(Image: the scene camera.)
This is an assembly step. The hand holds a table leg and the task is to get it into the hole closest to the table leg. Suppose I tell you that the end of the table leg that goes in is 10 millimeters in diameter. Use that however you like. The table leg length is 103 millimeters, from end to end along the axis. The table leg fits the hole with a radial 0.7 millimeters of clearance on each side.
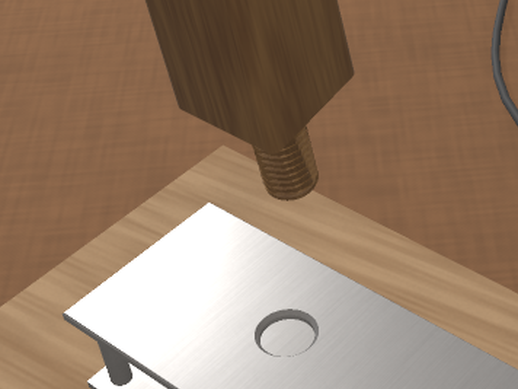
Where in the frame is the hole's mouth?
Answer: [286, 332]
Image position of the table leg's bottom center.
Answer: [291, 180]
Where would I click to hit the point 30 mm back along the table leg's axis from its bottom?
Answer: [256, 53]
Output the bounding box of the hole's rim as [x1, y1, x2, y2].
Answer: [259, 312, 314, 353]
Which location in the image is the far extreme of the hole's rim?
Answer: [283, 312]
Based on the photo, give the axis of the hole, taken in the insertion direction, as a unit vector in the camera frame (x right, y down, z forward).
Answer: [0.04, 0.70, 0.71]
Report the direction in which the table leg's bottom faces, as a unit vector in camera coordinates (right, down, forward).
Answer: [0.11, 0.58, 0.81]
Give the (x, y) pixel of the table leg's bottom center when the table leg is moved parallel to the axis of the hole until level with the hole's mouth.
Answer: [313, 338]
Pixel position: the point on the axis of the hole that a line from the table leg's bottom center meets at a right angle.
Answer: [261, 174]
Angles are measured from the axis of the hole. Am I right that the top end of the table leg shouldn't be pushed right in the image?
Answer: No
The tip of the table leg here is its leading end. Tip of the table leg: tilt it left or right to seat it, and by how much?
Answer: Left by 5°
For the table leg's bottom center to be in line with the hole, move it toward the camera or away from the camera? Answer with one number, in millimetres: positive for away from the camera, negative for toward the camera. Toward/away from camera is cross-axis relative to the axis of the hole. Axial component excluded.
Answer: 2.8
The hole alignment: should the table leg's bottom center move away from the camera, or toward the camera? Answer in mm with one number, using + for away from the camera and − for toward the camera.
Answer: 2.8
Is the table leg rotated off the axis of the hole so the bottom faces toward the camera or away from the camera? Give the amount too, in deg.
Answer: away, 8°
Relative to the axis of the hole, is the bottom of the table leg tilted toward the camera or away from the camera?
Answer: away
